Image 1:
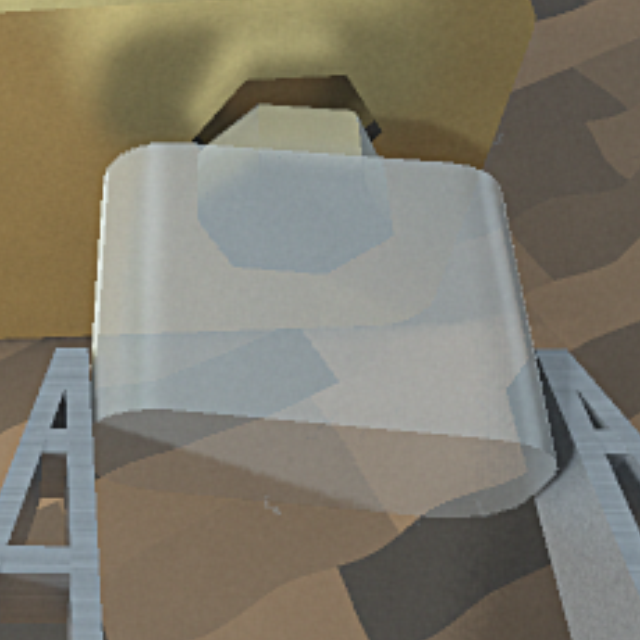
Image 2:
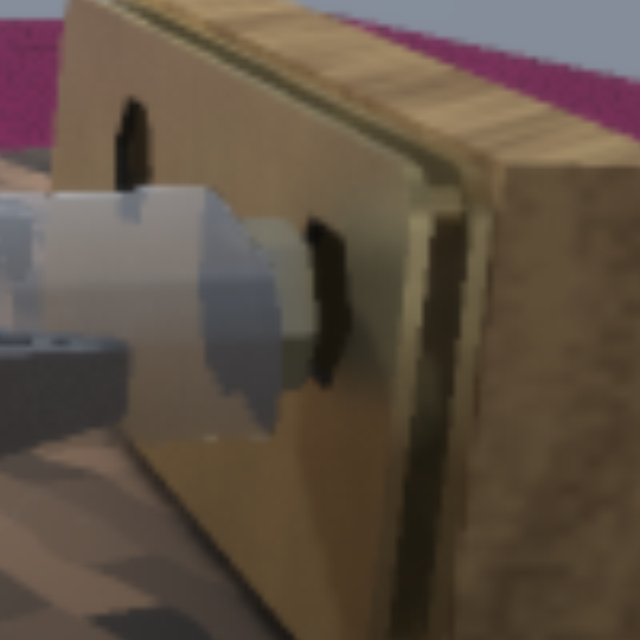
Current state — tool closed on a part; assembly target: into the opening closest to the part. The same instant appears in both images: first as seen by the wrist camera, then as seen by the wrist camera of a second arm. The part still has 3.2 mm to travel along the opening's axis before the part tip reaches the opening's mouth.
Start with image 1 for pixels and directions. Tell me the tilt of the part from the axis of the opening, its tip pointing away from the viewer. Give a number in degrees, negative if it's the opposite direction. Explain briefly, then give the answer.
If it were straight, the part would be seen about 50° from end-on
It's seen about 53° from end-on
Its tail end leans 53 - 50 = 3° away from the viewer, so its tip points toward the viewer
Answer: -3
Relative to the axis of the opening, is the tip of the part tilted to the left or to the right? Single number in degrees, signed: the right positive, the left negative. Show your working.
Tip at (290, 155)
30 mm back along its center line: (303, 369)
If it were straight, that would be at (334, 358)
The difference has a component of 32.9 px to the left
At about 9.27 px/mm, that's 32.9 / 9.27 = 3.5 mm
Its tail end leans asin(3.5 / 30) = 7° that way, so its tip points to the right
Answer: 7
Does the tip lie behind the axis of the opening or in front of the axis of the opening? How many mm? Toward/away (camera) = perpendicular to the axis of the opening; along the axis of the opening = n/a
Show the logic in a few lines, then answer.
Image 1: tip at (290, 155), opening at (286, 136)
Image 2: tip at (296, 302), opening at (319, 301)
Let g be the gap along the axis, d the offset away from image 1's camera, and s the offset to the right in image 1
s ≈ 0.0 mm
In image 1 it looks 2.5 mm out along the axis: 0.75 g + 0.66 d = 2.5
In image 2 it looks 0.2 mm across the axis (down is positive): 1.0 d + 0.03 s = 0.2
Solving: g = 3.2 mm, d = 0.2 mm
Answer: Behind, 0.2 mm
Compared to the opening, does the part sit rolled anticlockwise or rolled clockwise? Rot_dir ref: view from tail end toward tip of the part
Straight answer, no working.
Clockwise
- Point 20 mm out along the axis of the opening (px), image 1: (313, 260)
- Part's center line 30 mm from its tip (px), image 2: (77, 313)
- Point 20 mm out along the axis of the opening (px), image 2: (178, 300)
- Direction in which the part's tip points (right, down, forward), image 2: [0.98, -0.02, 0.19]
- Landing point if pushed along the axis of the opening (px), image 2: (318, 303)
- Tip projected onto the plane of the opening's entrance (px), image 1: (286, 137)
